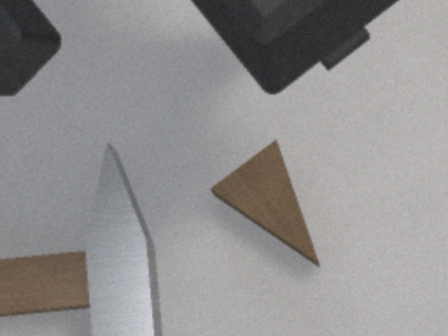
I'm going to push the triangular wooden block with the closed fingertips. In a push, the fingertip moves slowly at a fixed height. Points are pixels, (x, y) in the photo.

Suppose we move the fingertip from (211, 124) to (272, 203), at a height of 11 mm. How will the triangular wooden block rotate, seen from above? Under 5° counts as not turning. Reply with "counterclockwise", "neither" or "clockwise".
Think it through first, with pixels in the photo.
In the photo, it goes mostly down.
The center of mass is at (269, 200).
The push's line passes through the center of mass.
Pushing down, through the center of mass, slides it with almost no turn.
Answer: neither
